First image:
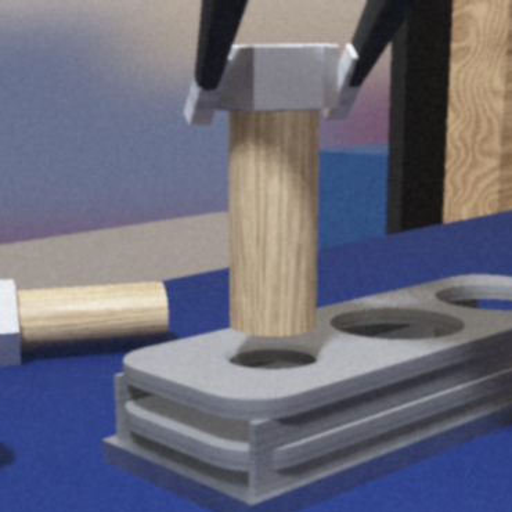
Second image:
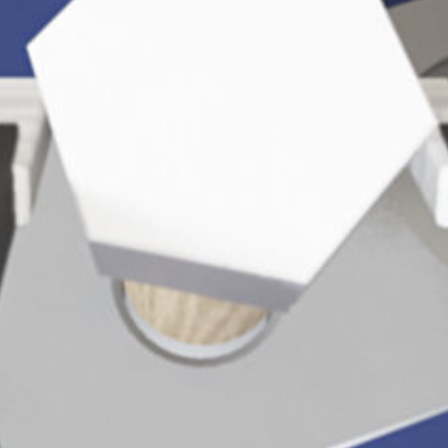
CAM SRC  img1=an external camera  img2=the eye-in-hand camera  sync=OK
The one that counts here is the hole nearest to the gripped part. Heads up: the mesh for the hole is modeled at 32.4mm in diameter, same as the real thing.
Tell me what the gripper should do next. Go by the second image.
It's lined up and straight, so slide it straight in.
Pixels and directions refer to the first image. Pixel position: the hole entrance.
(273, 355)
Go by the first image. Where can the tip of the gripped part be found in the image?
(273, 325)
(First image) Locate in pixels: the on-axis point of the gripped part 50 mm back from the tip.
(273, 186)
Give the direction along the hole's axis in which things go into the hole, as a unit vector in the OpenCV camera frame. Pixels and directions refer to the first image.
[0.02, 0.96, 0.29]
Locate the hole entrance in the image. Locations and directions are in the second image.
(200, 273)
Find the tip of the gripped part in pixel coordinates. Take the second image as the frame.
(202, 261)
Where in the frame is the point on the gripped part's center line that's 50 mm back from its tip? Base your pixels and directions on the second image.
(212, 193)
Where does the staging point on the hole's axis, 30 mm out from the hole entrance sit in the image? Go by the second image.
(205, 238)
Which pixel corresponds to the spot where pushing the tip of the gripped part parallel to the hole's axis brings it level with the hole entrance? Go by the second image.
(200, 273)
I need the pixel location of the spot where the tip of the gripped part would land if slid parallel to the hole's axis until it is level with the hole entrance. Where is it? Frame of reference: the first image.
(273, 355)
